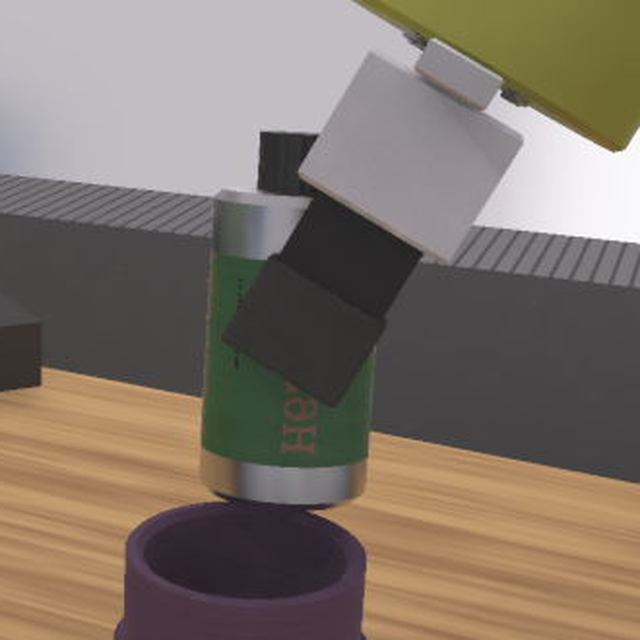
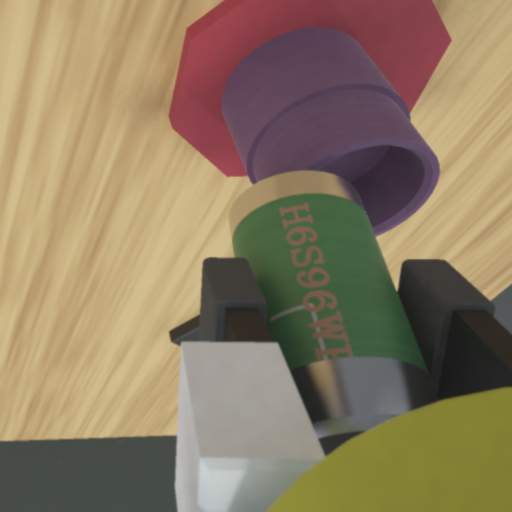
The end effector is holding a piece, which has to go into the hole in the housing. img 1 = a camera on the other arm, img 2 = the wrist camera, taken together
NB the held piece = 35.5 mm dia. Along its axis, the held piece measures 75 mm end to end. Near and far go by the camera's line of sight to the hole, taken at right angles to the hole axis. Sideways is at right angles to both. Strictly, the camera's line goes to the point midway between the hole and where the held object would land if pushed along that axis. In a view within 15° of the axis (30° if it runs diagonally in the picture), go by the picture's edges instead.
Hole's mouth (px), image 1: (245,548)
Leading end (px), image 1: (281,490)
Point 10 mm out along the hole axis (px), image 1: (248,502)
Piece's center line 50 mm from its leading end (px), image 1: (296,256)
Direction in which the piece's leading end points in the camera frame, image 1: [-0.05, 0.98, 0.17]
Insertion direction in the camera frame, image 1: [-0.03, 0.95, 0.31]
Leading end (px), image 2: (291,208)
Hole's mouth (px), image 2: (356,199)
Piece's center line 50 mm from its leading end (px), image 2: (341,391)
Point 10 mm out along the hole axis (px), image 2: (372,226)
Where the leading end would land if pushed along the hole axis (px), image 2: (286,197)
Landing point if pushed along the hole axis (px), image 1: (280,508)
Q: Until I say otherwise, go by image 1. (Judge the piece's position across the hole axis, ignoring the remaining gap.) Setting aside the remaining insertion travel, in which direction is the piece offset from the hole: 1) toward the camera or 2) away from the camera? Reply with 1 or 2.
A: 2
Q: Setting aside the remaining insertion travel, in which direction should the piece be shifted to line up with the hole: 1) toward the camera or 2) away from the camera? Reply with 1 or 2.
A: 1
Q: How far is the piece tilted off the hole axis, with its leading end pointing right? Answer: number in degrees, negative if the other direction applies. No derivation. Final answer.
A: 0
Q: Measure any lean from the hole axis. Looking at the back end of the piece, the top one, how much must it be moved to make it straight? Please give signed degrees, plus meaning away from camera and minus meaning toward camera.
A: -8°
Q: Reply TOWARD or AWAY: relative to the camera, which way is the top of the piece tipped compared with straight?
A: AWAY
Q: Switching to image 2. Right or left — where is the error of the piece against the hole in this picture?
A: Left
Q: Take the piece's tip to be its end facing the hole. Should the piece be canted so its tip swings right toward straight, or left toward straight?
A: Left
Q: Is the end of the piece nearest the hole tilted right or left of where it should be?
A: right
